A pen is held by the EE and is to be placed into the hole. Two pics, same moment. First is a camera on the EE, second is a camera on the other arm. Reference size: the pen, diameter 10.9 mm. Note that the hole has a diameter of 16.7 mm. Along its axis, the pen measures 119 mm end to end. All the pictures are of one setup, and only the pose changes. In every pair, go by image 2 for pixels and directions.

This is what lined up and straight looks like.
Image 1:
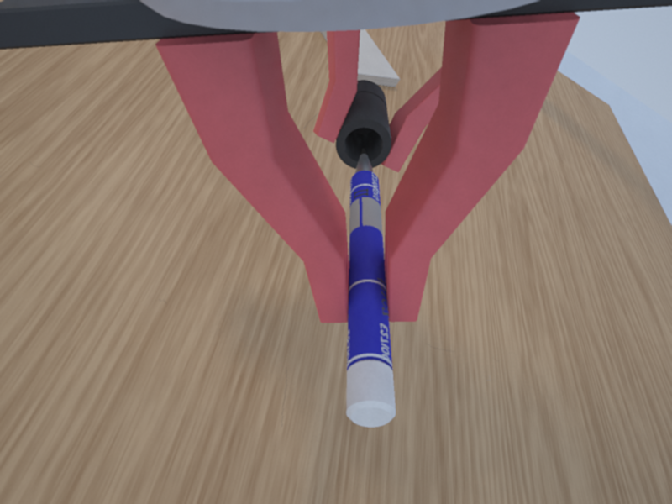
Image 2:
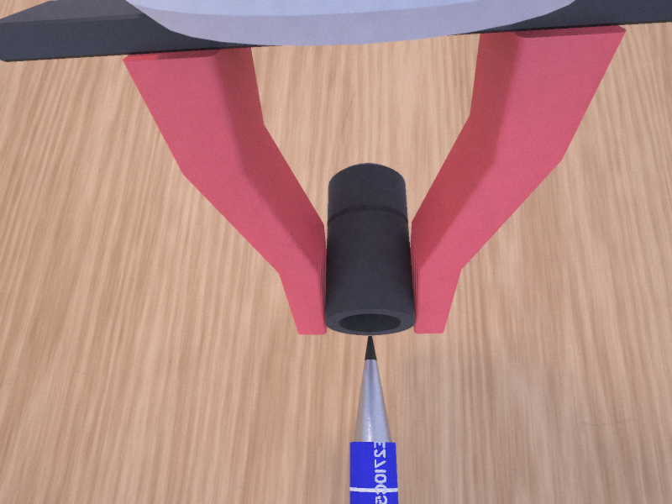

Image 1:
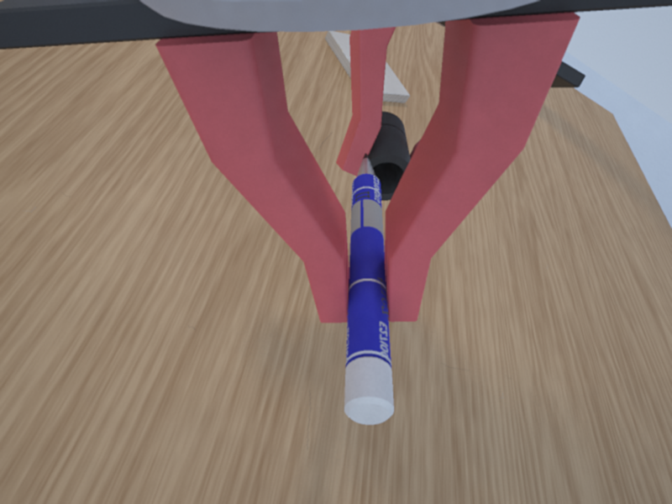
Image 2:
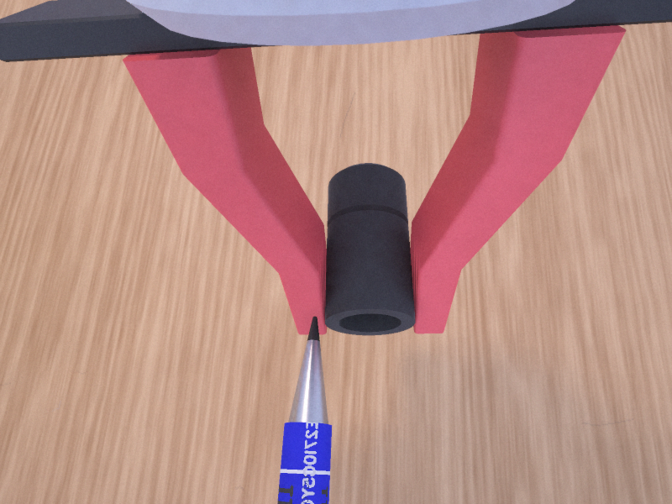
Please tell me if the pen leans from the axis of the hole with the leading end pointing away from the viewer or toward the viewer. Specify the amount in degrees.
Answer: away, 1.1°

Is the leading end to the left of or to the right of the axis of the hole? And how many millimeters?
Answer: left, 14 mm

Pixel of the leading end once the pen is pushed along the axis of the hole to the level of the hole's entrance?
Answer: [315, 316]

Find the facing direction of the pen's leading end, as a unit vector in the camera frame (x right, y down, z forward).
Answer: [0.04, -0.89, 0.46]

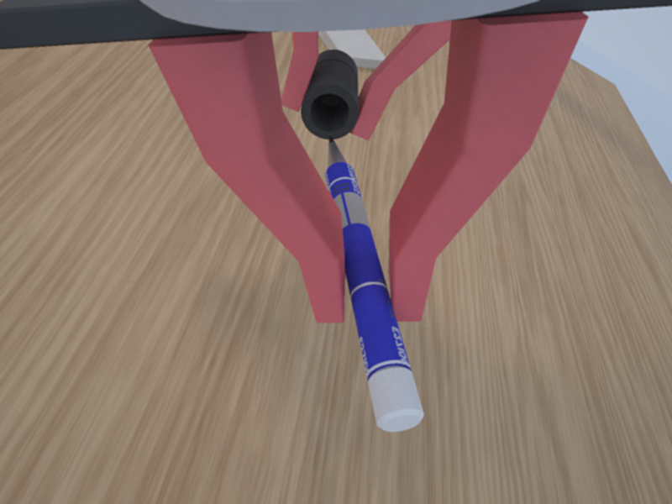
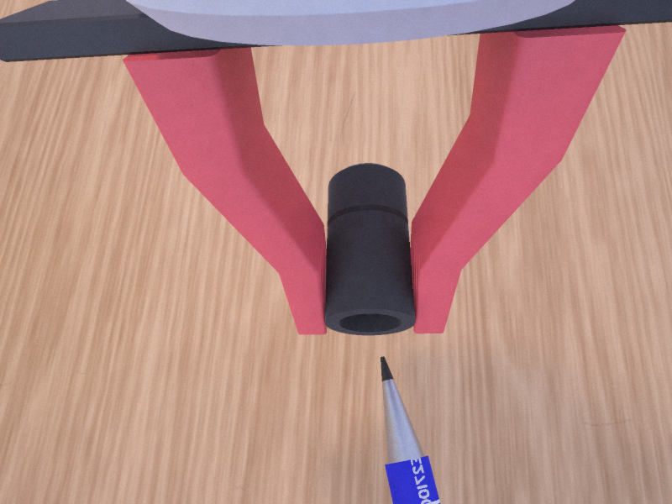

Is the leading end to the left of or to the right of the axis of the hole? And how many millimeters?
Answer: right, 3 mm

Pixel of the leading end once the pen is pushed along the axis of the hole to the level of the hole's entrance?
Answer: [381, 329]

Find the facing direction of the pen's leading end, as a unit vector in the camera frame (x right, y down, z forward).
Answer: [-0.18, -0.88, 0.44]

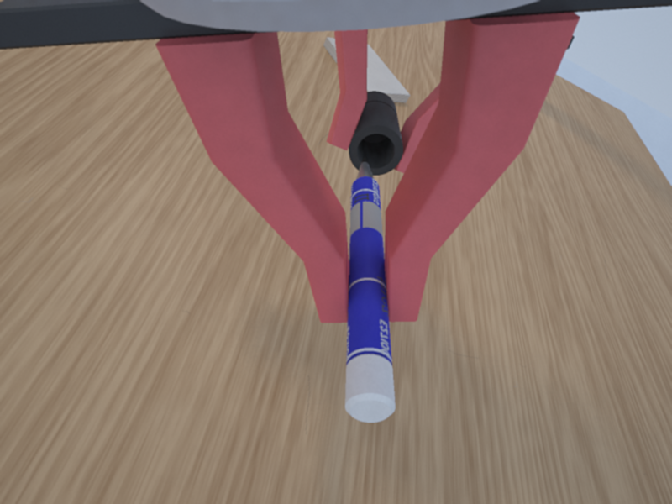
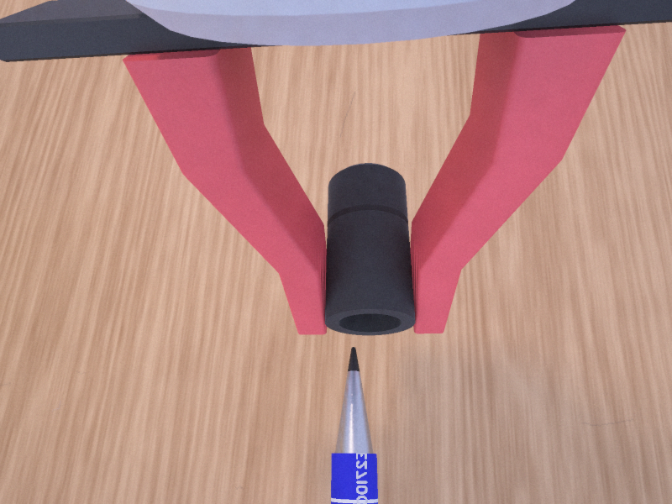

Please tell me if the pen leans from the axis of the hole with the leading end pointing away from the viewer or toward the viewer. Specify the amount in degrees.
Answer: 0.0°

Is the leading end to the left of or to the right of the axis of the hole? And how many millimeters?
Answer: left, 4 mm

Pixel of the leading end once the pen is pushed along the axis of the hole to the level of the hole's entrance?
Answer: [353, 326]

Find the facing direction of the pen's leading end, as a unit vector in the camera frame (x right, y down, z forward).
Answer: [0.01, -0.90, 0.44]

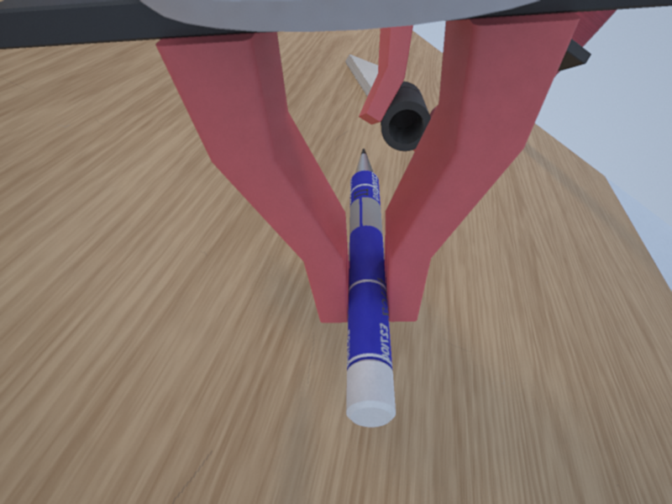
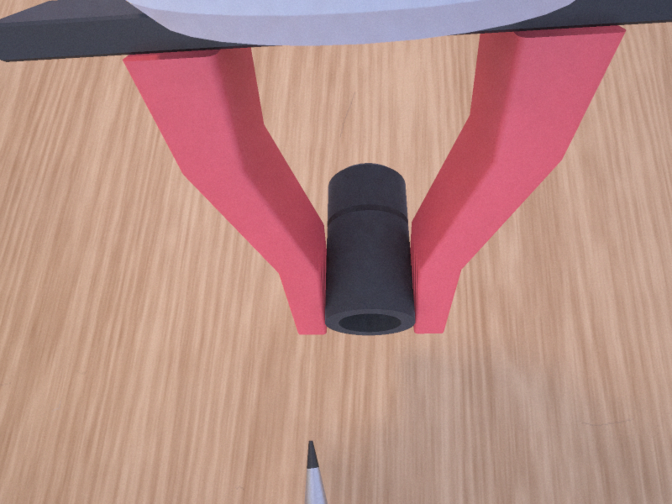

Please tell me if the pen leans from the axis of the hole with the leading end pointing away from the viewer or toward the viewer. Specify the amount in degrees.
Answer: toward, 6.2°

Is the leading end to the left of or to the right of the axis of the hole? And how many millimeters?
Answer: left, 15 mm

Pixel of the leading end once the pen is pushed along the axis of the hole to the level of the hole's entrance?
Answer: [314, 335]

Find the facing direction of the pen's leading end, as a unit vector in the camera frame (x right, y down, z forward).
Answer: [-0.11, -0.93, 0.34]
